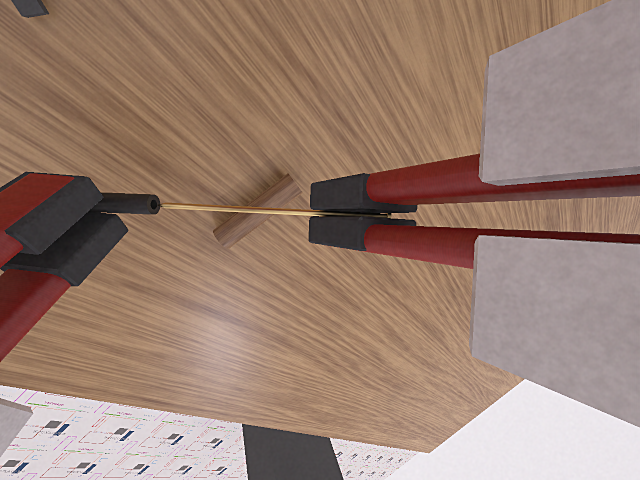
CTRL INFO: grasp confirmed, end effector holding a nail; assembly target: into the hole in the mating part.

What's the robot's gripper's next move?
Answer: It's lined up and straight, so push it straight in.
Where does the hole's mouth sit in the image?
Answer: (153, 204)
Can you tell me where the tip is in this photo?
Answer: (157, 205)
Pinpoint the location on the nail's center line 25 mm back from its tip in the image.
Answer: (237, 209)
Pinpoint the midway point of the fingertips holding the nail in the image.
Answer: (336, 214)
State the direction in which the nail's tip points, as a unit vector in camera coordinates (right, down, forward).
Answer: [-1.00, -0.05, 0.04]
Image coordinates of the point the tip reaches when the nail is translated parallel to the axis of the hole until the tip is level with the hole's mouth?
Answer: (154, 204)
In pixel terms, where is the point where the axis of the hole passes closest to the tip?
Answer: (157, 204)
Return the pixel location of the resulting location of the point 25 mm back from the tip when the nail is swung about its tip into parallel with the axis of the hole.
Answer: (237, 208)
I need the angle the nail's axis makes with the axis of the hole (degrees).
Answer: 1
